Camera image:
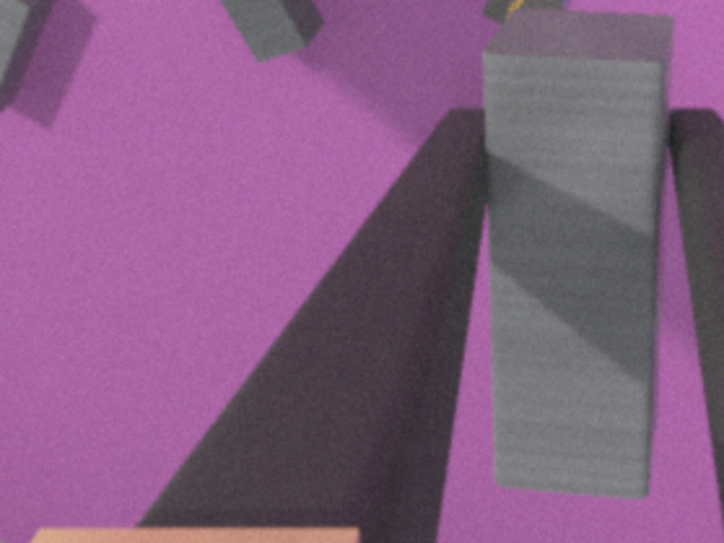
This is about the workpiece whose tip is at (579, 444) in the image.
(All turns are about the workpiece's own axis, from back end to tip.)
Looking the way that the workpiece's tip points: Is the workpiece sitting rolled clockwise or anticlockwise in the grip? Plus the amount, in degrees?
clockwise, 7°
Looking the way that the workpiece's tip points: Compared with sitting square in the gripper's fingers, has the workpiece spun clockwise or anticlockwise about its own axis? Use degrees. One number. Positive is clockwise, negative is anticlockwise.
+7
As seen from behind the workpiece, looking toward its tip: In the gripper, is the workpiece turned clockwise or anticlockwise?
clockwise
